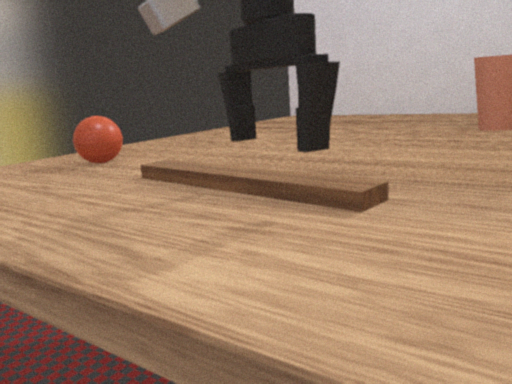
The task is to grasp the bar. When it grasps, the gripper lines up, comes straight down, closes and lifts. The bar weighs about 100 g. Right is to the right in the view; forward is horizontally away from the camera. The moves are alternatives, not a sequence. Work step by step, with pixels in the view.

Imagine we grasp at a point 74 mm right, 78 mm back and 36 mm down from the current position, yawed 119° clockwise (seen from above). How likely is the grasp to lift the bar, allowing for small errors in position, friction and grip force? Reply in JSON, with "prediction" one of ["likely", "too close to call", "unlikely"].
Open fingertips: [316, 206] and [454, 197]
Their height above the table: 8 mm
Way in: clear.
The fingers overlap it by 7 mm from their tips.
They only catch its edge, so the first finger pushes it aside.
Answer: {"prediction": "unlikely"}

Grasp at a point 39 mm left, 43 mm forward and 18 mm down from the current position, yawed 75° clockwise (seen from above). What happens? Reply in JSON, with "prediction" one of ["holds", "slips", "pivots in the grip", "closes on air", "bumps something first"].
Open fingertips: [192, 168] and [268, 152]
Their height above the table: 26 mm
Way in: clear.
Between the pads: nothing. They close 10 mm short of it.
Answer: {"prediction": "closes on air"}

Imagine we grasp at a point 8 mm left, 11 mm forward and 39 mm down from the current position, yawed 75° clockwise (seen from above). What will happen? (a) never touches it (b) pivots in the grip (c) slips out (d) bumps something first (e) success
Open fingertips: [227, 198] and [302, 177]
Their height above the table: 4 mm
Way in: clear.
The fingers overlap it by 11 mm from their tips.
Width at the pads: 40 mm
Once gripped, the pads press on it head-on.
Weight: about 100 g
Center of mass: [242, 179], 34 mm horizontally from the middle of where it's gripped
The pads can hold that.
Answer: e

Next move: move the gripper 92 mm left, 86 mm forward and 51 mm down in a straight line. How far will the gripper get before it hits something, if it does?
Path of the gripper's tip: [274, 144] to [187, 187]
Height above the table: 44 mm to -8 mm
After 76 mm, a finger hits the bar at [190, 166].
Answer: About 76 mm

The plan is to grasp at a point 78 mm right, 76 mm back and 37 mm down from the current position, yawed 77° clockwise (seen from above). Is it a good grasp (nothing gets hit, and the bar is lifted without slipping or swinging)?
Open fingertips: [349, 219] and [423, 189]
Their height above the table: 7 mm
Way in: clear.
Between the pads: nothing. They close 5 mm to the side of it.
Answer: No

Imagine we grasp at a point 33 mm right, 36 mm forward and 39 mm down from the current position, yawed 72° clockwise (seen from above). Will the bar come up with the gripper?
Open fingertips: [278, 188] and [338, 169]
Their height above the table: 5 mm
Way in: a finger hits the bar at [287, 178].
Answer: No.

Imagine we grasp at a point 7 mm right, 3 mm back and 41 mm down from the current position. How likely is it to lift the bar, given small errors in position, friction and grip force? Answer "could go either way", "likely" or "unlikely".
Open fingertips: [256, 183] and [320, 201]
Their height above the table: 3 mm
Way in: a finger hits the bar at [245, 172].
Answer: unlikely

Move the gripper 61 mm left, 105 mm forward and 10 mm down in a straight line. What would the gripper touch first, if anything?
Path of the gripper's tip: [274, 144] to [215, 144]
Height above the table: 44 mm to 34 mm
Nothing is in the way.
Answer: Nothing
